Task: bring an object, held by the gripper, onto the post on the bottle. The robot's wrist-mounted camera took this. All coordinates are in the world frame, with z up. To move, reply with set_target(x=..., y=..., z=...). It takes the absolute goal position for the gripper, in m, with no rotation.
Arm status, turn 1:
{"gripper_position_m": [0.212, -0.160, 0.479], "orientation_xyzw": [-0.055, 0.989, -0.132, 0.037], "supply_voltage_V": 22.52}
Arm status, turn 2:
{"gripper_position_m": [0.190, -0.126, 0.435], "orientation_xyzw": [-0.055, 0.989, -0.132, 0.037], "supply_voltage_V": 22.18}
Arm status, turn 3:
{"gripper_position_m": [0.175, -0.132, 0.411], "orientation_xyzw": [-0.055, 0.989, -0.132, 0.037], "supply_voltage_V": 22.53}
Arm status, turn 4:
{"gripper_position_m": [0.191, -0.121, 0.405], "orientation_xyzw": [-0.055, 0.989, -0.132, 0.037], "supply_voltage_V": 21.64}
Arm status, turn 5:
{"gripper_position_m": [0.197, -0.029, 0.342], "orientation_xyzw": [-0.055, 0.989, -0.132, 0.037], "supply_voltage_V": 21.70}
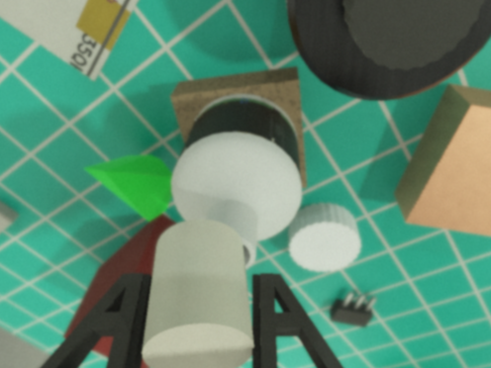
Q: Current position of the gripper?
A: [0.197, -0.029, 0.342]

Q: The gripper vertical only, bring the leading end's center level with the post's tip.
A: set_target(x=0.197, y=-0.029, z=0.333)

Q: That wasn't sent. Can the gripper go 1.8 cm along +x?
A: set_target(x=0.215, y=-0.029, z=0.342)
